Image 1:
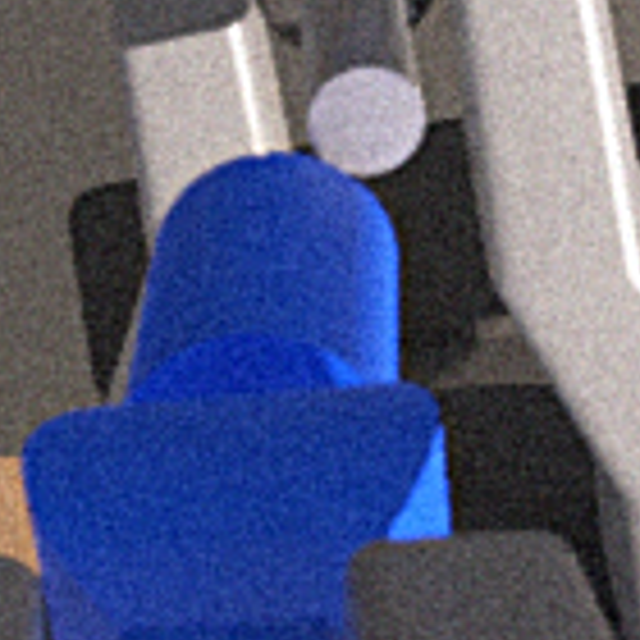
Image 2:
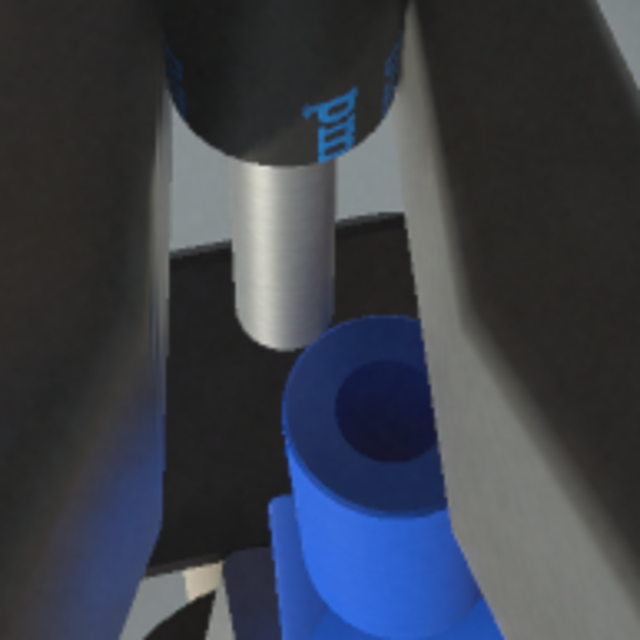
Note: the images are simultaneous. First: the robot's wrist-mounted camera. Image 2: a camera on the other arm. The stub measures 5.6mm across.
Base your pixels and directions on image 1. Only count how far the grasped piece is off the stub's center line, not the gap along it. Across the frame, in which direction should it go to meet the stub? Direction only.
right

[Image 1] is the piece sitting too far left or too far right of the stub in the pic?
too far left

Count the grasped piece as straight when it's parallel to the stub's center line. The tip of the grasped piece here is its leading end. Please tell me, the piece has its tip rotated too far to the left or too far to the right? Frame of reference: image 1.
Too far to the right.

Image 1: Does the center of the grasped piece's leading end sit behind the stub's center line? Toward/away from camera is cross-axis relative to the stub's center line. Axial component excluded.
yes

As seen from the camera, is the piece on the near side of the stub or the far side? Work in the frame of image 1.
far
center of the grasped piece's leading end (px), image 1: (273,260)
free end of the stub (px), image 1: (365,122)
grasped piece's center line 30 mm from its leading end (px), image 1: (240,596)
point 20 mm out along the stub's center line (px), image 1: (390,307)
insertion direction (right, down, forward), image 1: [0.11, -0.54, 0.83]
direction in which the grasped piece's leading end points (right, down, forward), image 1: [0.17, -0.54, 0.82]
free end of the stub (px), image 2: (284,304)
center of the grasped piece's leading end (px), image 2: (389,410)
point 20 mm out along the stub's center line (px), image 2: (286,451)
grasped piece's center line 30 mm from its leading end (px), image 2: (399,601)
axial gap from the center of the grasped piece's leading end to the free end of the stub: 1.6 mm
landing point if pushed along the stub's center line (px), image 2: (390,397)
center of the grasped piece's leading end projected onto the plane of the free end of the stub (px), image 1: (273,246)

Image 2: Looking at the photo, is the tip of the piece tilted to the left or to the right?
To the left.
